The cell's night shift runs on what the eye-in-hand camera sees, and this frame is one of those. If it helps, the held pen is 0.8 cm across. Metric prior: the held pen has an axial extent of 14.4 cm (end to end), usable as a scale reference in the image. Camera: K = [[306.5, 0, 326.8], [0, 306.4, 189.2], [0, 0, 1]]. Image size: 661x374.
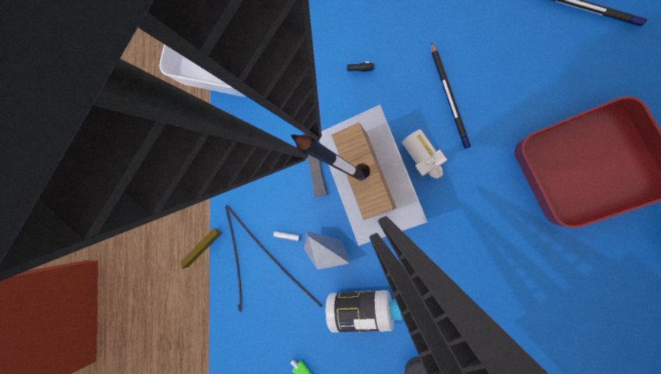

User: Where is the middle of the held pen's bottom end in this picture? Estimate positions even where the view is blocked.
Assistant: x=361, y=176
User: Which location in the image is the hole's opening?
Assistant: x=362, y=171
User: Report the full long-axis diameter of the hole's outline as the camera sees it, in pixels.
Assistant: 16 px
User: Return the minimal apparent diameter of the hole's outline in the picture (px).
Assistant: 16 px
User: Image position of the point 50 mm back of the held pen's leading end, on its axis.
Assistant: x=346, y=167
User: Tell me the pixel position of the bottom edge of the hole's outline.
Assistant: x=362, y=179
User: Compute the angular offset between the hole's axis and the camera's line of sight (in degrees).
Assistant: 11.4°
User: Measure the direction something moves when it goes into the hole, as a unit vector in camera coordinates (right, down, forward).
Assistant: [0.28, 0.04, 0.96]
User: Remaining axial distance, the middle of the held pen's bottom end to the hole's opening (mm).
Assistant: Hard to tell when looking along the axis: about 0 to 13 mm. A side view would settle it.
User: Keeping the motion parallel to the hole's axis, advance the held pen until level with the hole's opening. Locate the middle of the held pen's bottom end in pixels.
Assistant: x=361, y=176
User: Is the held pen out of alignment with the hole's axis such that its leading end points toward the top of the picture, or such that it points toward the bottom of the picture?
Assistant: Down
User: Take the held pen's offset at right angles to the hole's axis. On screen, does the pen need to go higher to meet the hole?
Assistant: Yes
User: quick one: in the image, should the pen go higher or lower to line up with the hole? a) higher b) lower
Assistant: a
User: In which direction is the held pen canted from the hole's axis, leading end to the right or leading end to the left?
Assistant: Right
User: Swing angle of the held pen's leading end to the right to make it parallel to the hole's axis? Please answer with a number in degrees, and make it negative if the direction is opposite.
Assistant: -1.6
